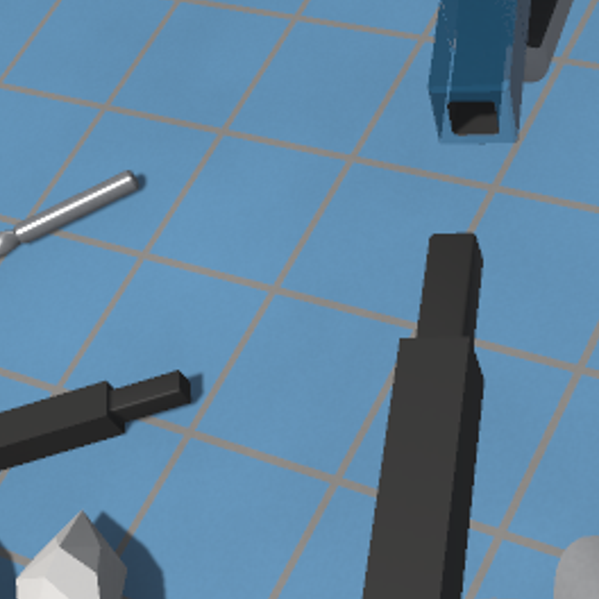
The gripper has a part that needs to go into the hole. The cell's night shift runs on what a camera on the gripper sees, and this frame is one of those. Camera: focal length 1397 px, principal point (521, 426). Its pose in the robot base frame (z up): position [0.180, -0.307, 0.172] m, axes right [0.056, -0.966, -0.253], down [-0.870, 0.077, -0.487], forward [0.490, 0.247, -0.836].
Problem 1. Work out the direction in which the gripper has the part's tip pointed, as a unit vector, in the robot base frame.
[1.00, -0.02, -0.02]
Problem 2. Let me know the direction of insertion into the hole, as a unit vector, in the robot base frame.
[1.00, 0.00, -0.04]
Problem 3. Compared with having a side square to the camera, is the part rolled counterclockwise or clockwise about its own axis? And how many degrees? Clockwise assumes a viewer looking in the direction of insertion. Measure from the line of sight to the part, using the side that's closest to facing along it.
16° counterclockwise
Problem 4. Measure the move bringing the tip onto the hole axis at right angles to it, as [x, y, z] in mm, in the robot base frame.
[-0.1, 0.6, -2.0]
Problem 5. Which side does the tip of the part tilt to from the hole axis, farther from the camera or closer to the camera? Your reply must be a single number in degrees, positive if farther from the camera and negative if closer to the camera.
-2
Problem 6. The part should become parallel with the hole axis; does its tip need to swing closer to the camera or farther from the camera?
Farther
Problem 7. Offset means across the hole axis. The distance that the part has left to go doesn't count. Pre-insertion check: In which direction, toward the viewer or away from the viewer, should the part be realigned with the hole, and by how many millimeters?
Away from the viewer, 2.1 mm
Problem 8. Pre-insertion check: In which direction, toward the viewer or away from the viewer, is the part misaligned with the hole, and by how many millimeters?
Toward the viewer, 2.1 mm
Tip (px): (456, 247)
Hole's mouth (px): (473, 118)
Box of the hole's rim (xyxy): [447, 100, 498, 135]
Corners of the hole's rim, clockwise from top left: (447, 102), (493, 100), (498, 134), (453, 135)
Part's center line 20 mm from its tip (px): (432, 440)
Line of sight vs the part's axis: 53°
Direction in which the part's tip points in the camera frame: [0.08, -0.86, 0.50]
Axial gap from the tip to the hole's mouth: 17.8 mm
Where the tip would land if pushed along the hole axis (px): (473, 102)
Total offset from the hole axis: 2.1 mm
